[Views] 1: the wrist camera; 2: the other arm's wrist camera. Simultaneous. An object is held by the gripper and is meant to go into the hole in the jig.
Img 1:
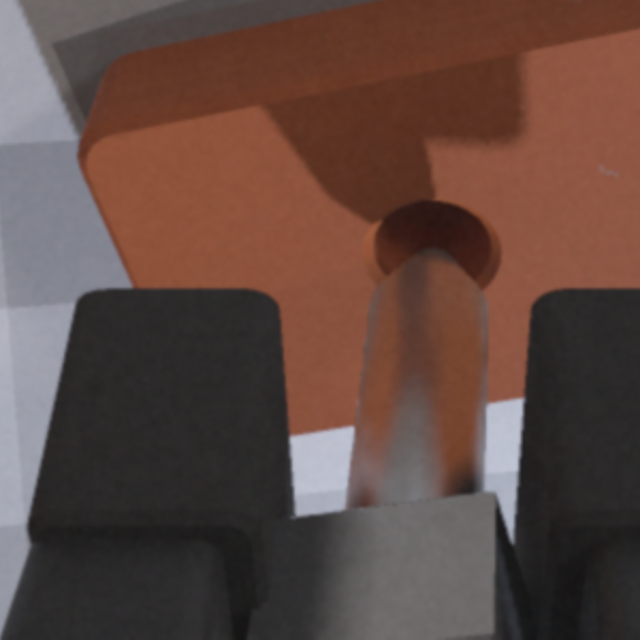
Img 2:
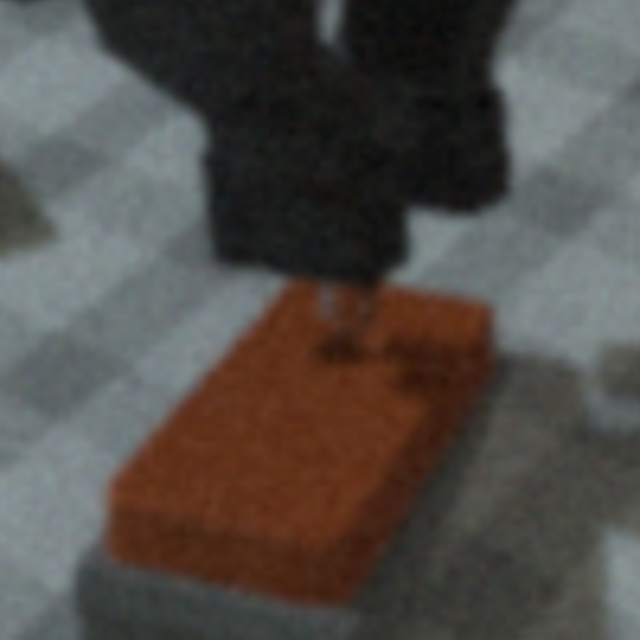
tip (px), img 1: (432, 264)
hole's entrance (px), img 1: (432, 254)
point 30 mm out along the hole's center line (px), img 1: (425, 635)
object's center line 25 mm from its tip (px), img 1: (409, 576)
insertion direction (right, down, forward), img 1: [0.03, -0.53, 0.85]
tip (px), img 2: (349, 340)
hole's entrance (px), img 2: (348, 349)
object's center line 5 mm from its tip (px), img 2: (350, 304)
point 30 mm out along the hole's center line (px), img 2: (354, 130)
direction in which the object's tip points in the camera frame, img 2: [-0.04, 0.92, 0.39]
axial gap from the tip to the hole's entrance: 1.3 mm
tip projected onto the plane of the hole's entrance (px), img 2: (349, 349)
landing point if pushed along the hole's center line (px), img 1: (432, 252)
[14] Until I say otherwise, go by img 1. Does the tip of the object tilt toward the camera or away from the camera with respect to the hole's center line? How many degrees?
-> toward, 0.7°
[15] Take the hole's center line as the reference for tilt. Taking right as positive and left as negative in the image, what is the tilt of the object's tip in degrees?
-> 2.1°
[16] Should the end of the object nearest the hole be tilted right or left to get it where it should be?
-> left
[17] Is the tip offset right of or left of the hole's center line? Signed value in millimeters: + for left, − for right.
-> 0.0
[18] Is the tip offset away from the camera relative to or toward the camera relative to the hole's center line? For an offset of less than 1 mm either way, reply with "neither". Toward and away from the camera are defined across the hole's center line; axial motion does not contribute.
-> neither
